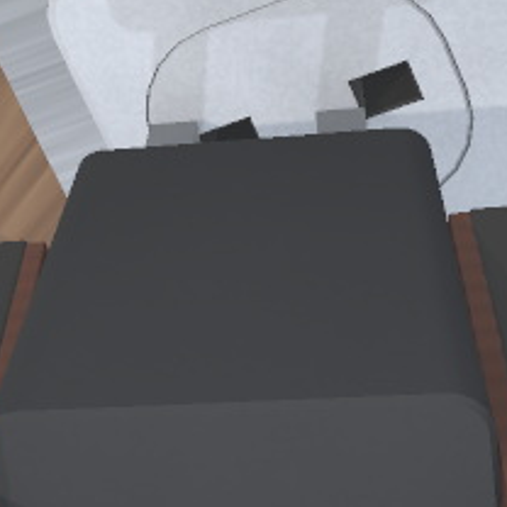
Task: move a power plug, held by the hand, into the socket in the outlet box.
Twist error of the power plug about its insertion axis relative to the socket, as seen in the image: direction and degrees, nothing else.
clockwise 16°

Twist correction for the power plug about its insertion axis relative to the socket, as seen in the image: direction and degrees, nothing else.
counterclockwise 16°

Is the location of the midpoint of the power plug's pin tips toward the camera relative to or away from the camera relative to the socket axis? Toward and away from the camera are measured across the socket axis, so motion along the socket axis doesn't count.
away

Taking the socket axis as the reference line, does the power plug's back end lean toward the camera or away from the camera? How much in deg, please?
0 degrees

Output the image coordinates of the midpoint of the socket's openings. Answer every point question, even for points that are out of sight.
(306, 117)

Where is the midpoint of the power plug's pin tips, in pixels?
(258, 127)

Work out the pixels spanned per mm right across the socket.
7.7

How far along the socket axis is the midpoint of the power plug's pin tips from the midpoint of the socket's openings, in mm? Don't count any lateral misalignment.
0.2 mm

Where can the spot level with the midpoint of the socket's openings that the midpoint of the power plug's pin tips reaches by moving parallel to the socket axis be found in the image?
(258, 127)
